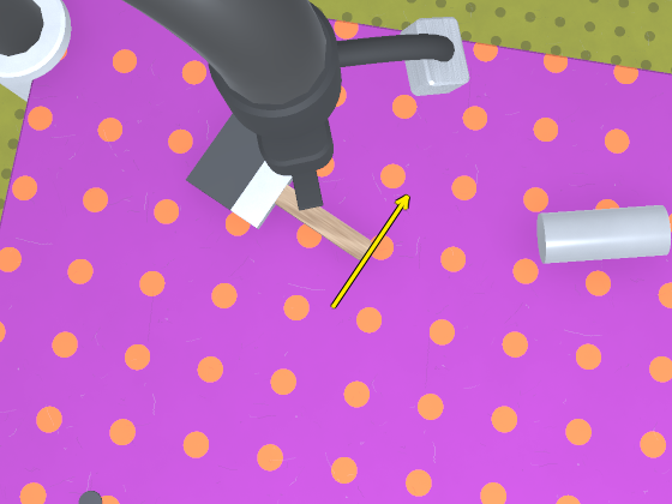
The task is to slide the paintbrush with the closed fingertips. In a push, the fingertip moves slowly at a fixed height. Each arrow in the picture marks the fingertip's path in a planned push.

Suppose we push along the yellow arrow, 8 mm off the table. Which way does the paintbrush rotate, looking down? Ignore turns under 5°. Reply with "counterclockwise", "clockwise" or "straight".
counterclockwise
